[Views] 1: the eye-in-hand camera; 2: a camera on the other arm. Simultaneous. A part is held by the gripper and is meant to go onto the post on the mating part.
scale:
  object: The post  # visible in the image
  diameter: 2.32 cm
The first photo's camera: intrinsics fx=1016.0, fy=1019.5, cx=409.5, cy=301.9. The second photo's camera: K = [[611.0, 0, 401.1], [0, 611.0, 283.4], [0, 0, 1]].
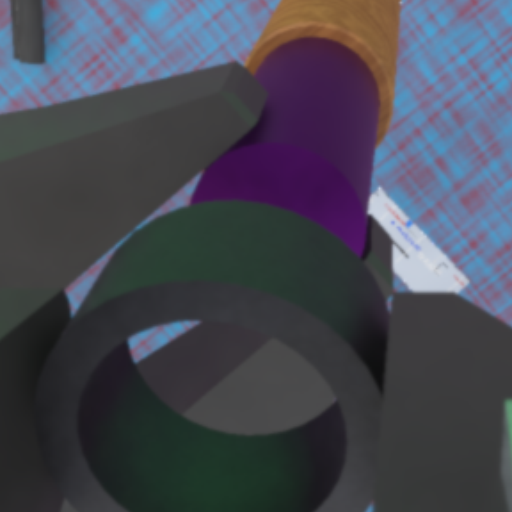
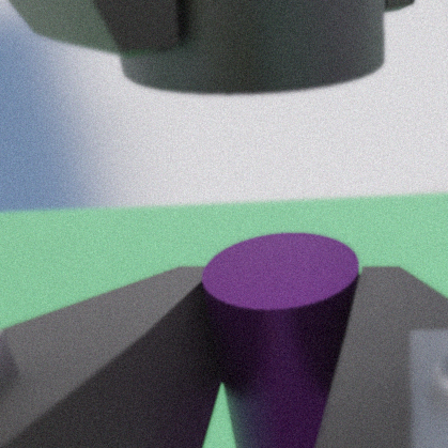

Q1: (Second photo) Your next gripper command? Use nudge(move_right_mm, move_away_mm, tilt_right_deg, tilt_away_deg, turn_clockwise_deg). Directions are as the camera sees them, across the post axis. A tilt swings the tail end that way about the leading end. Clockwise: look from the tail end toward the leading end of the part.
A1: nudge(0.0, 0.0, 0, 0, 0)
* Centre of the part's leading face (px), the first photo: (242, 340)
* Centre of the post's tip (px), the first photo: (276, 228)
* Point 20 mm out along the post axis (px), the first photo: (255, 300)
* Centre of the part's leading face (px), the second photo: (258, 64)
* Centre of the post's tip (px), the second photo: (282, 266)
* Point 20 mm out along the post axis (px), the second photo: (266, 135)
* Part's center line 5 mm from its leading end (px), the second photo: (253, 21)
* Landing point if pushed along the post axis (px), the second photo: (282, 266)
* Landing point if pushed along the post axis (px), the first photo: (276, 228)
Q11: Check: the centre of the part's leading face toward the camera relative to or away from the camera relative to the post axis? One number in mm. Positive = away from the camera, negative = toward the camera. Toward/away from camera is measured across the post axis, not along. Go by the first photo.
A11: 0.0
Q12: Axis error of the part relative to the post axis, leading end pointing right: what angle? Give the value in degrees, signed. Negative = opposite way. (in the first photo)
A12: 0
